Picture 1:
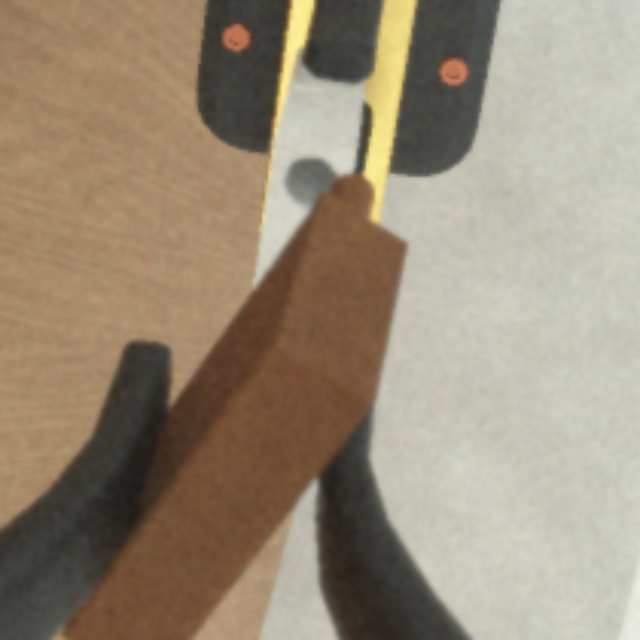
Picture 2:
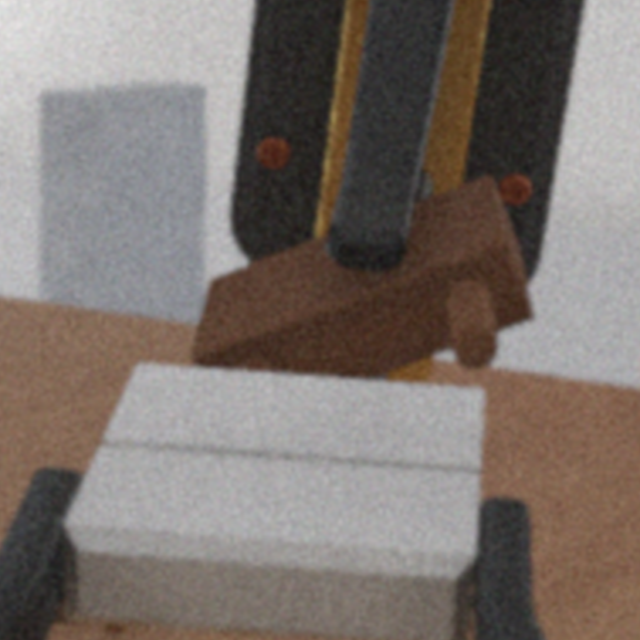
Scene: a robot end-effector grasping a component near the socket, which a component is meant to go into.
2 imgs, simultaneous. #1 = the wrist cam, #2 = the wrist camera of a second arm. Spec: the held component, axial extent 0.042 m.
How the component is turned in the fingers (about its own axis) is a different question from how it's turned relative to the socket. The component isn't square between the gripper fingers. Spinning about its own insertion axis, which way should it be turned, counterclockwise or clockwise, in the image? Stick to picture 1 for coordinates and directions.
counterclockwise
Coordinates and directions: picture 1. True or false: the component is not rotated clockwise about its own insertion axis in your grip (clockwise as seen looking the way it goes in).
False
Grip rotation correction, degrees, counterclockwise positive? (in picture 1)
+29°
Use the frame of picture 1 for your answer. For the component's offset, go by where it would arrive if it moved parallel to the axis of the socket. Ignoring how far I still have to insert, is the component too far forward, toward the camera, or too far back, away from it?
It's too far forward.
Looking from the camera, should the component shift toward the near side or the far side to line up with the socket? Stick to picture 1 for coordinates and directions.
Far side
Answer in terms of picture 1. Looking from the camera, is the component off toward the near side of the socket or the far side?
Near side
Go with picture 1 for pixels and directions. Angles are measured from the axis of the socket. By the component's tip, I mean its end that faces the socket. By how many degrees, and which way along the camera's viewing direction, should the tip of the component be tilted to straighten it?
4° away from the camera
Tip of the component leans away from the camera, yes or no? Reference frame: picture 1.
No
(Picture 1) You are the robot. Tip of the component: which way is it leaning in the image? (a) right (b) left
a
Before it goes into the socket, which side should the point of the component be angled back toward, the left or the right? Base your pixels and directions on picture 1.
It should be angled back toward the left.
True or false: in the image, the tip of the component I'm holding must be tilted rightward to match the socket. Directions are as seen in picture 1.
False
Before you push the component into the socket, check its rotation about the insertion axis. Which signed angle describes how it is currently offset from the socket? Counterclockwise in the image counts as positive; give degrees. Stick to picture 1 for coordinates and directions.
-24°
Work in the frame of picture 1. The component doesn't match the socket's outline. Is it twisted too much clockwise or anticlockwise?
clockwise
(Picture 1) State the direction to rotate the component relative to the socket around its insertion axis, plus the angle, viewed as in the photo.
counterclockwise, 24°
